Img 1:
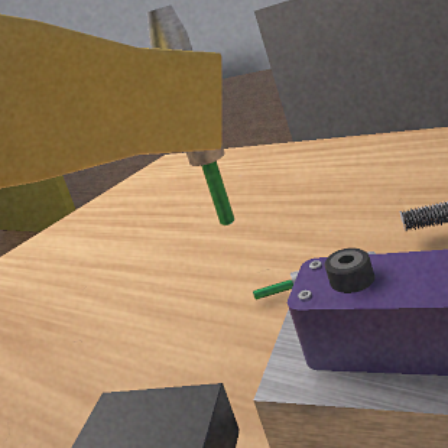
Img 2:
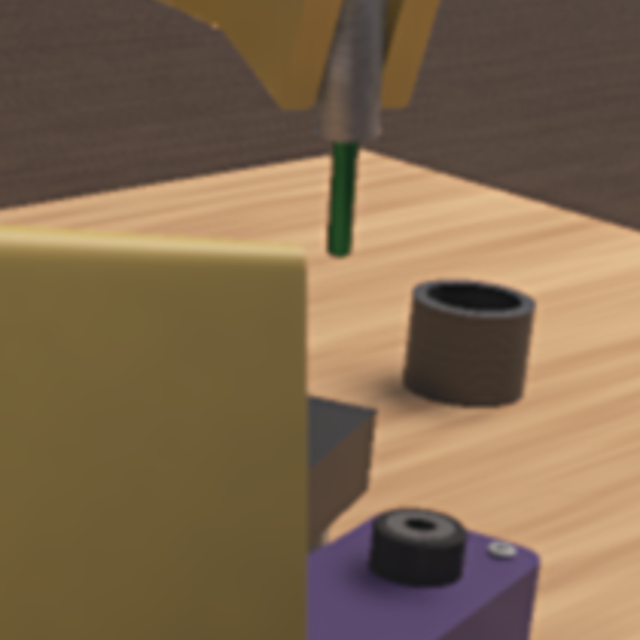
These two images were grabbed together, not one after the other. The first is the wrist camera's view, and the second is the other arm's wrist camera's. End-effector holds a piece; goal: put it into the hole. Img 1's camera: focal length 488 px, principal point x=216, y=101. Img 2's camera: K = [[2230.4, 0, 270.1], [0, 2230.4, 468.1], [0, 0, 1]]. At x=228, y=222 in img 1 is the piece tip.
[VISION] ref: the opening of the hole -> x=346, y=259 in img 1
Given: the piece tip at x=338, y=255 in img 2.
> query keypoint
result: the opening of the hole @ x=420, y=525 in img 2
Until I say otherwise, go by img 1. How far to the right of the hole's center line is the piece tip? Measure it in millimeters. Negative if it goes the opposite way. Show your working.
Tip at x=228, y=222, hole at x=346, y=259
Gap along the axis ≈ 29.0 mm
Pushed straight in, it lands at x=260, y=321
Its miss has a component of 99.8 px to the left
Scale that way ≈ 3.59 px/mm
Offset = 99.8 / 3.59 = 27.8 mm
Answer: -27.8

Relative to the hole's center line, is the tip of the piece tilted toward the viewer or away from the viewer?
Away

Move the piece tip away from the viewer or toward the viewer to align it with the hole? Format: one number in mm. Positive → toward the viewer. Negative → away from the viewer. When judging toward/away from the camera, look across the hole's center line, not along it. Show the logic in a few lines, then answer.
Img 1: tip at x=228, y=222, hole at x=346, y=259
Img 2: tip at x=338, y=255, hole at x=420, y=525
Let g be the gap along the axis, d the offset away from img 1's camera, and s the offset to the right in img 1
s ≈ -27.8 mm
In img 1 it looks 14.7 mm out along the axis: 0.86 g + 0.51 d + 0.05 s = 14.7
In img 2 it looks -16.6 mm across the axis (right is positive): 1.0 d - 0.03 s = -16.6
Solving: g = 29.0 mm, d = -17.4 mm
Answer: -17.4
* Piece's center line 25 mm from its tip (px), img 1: x=198, y=131
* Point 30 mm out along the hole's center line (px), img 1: x=319, y=166
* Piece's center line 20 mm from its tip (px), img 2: x=347, y=120
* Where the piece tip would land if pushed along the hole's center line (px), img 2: x=319, y=440
